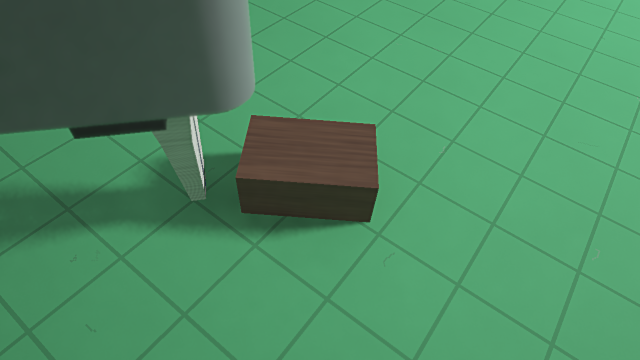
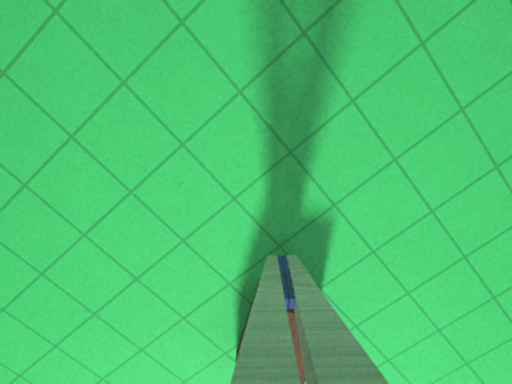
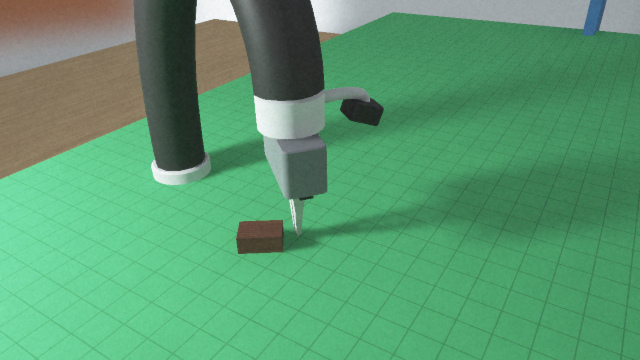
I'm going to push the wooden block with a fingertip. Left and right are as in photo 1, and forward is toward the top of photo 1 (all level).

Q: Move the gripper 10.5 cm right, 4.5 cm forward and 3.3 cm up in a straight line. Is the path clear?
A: No
